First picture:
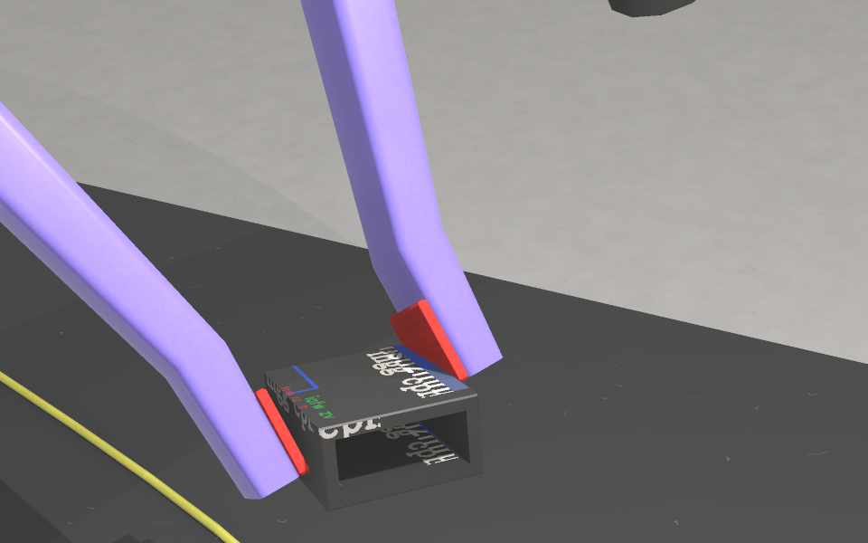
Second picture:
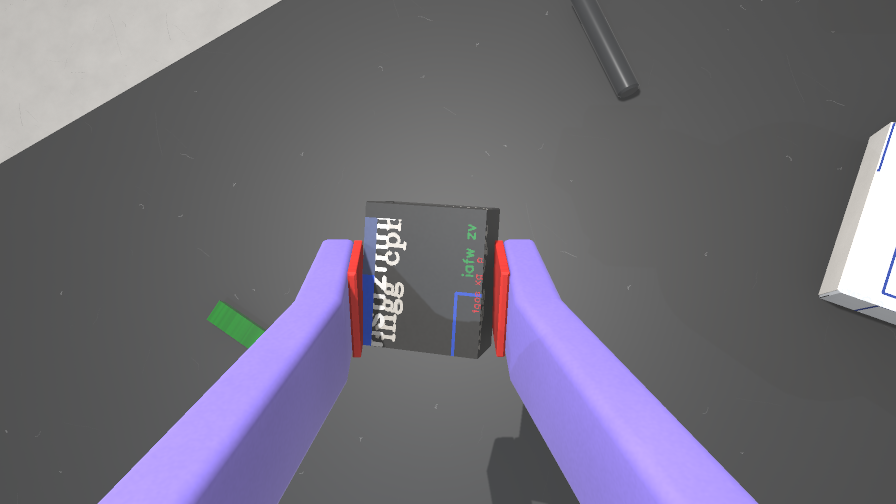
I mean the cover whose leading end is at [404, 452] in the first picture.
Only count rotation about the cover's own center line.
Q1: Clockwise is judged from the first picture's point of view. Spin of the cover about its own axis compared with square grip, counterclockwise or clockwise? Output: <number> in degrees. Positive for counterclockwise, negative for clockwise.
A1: -17
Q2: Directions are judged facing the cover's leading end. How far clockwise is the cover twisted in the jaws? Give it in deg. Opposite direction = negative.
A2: 17
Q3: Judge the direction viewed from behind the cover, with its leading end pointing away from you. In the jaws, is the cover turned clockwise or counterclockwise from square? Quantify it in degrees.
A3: Counterclockwise, 17 degrees
